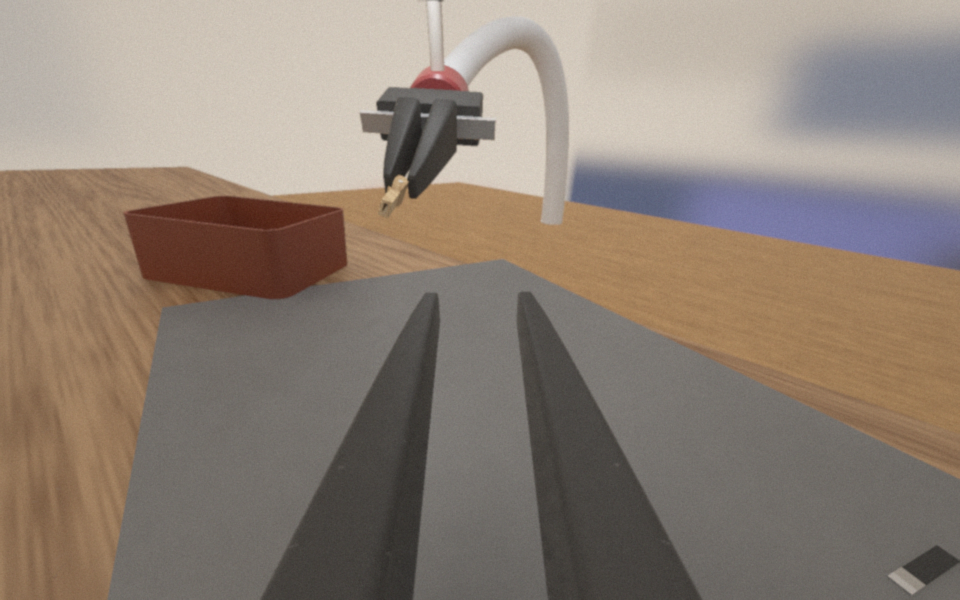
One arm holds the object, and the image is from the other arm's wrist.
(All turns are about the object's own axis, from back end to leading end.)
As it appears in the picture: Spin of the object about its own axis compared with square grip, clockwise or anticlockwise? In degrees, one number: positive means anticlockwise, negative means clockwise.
-19
